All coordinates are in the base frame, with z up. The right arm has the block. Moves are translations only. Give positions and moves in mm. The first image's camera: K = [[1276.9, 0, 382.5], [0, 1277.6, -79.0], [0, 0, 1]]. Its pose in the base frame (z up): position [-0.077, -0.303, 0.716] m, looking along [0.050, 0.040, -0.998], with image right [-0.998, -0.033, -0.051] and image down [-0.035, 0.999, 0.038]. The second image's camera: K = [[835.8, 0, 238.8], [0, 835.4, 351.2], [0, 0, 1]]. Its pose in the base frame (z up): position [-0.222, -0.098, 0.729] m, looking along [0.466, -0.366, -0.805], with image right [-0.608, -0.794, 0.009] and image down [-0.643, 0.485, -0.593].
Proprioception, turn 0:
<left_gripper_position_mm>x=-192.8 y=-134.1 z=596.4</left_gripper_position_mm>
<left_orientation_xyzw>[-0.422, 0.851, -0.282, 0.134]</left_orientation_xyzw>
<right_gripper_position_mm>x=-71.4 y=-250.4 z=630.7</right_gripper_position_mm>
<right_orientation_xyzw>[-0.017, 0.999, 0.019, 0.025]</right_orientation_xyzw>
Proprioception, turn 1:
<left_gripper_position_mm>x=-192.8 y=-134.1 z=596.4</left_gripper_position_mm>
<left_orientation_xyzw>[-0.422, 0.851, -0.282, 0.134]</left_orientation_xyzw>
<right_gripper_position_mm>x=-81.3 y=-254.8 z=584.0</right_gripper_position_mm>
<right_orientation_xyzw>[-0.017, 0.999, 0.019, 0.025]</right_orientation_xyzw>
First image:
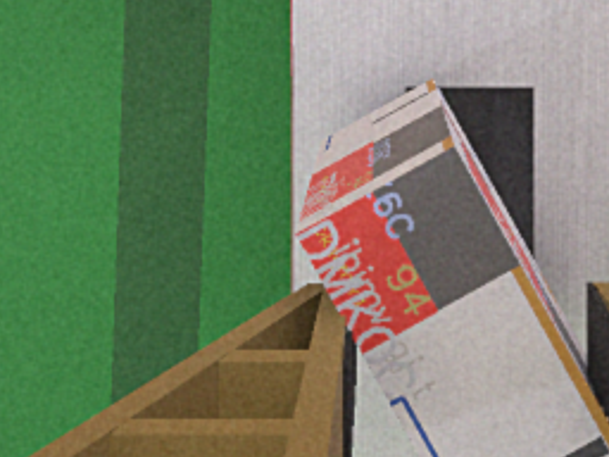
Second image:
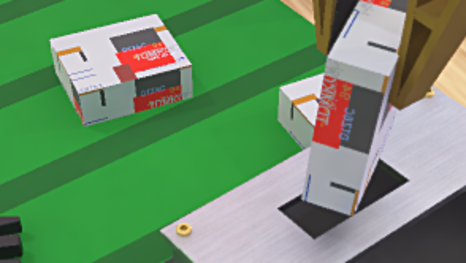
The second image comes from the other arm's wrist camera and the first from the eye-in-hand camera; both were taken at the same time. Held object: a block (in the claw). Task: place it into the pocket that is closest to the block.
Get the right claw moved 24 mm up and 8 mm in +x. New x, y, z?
x=-73.3 y=-254.8 z=608.0
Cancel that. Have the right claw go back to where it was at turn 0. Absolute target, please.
x=-71.4 y=-250.4 z=630.7
